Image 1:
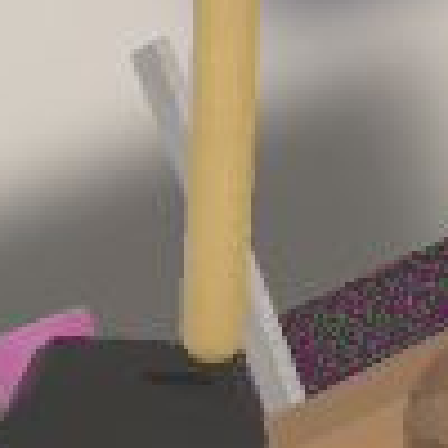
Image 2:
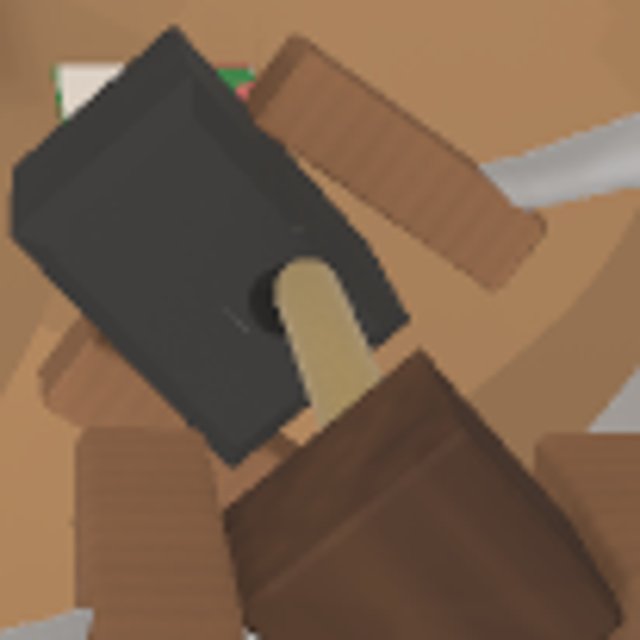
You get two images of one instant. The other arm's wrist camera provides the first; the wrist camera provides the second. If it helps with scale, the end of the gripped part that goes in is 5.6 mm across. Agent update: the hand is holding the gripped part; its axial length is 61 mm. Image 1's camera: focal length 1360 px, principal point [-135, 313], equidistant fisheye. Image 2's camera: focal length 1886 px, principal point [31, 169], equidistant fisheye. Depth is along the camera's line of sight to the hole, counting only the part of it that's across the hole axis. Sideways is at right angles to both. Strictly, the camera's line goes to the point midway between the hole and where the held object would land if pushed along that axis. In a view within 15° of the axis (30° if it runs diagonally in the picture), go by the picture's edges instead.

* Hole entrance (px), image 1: [179, 378]
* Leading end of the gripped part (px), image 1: [210, 361]
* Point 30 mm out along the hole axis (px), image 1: [196, 28]
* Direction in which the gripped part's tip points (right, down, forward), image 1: [-0.02, 0.99, 0.16]
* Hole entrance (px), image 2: [284, 301]
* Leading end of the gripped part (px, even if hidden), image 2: [303, 282]
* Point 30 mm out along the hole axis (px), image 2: [334, 434]
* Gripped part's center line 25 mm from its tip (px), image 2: [345, 388]
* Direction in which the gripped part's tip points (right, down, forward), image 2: [0.01, -0.26, 0.97]
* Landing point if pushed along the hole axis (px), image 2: [301, 276]
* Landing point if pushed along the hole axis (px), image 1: [208, 378]
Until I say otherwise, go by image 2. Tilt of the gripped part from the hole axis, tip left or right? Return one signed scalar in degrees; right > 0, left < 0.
+0.3
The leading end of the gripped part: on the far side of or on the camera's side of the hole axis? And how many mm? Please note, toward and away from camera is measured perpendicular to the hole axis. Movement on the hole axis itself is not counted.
1.5 mm to the camera's side
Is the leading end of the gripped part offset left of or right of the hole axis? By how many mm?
2.2 mm right
